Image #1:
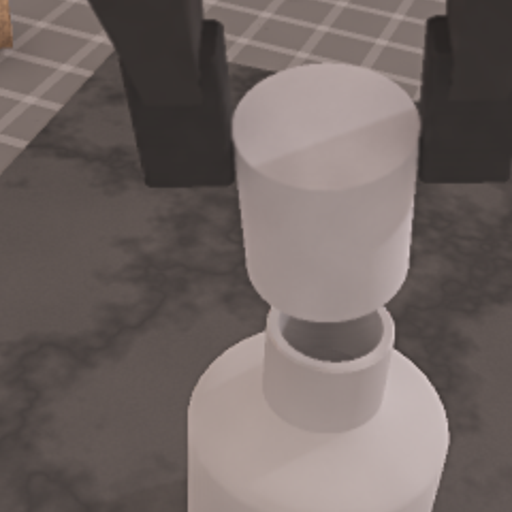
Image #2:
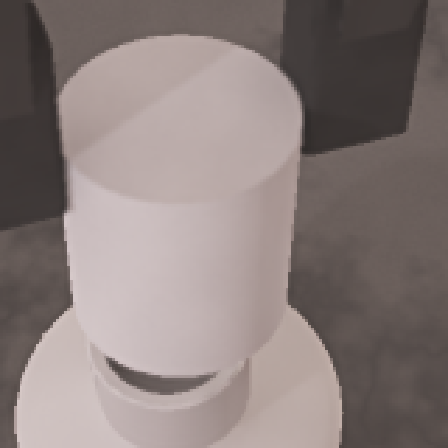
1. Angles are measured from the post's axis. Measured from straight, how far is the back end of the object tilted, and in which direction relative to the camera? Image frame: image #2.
11°, away from the camera
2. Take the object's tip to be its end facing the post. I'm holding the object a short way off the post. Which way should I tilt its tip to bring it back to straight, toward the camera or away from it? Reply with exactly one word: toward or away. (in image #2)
away
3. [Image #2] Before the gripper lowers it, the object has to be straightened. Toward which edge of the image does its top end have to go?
Left
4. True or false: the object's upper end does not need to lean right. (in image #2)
true
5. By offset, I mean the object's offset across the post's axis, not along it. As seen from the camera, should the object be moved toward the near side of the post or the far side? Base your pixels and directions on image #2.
far
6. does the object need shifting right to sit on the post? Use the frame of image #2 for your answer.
no
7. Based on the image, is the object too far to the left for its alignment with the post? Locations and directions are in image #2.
No
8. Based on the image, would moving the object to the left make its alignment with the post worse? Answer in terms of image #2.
No
